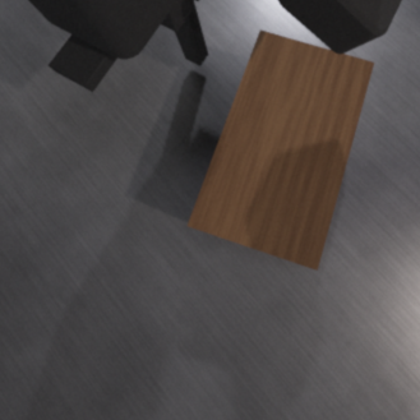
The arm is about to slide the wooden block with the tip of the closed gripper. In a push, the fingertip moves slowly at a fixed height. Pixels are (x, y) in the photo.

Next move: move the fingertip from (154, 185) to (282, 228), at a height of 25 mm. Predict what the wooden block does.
It slides, and turns counterclockwise by about 35° (seen from above).
